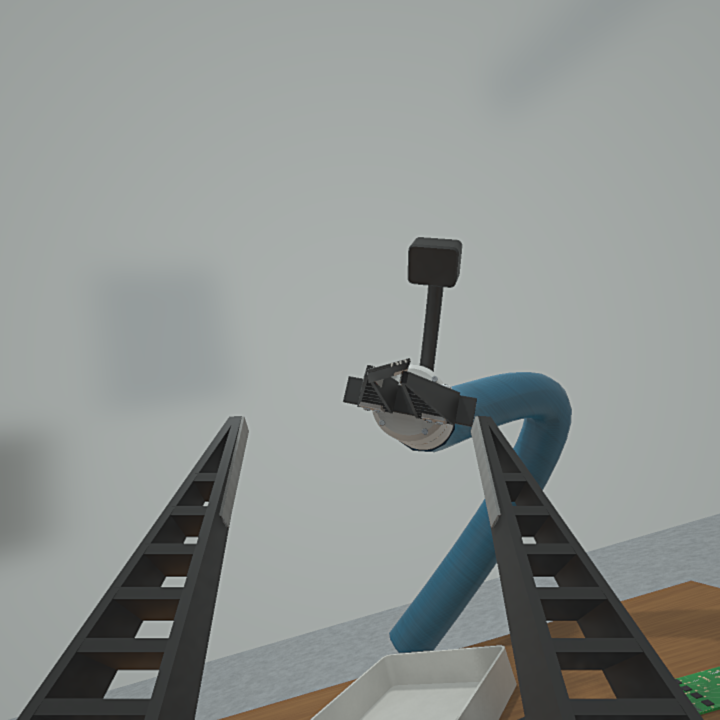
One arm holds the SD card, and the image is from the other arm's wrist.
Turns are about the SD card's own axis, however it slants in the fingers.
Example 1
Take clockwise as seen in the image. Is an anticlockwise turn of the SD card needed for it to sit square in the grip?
no
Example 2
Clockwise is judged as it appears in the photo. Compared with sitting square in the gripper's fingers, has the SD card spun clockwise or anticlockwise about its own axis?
anticlockwise
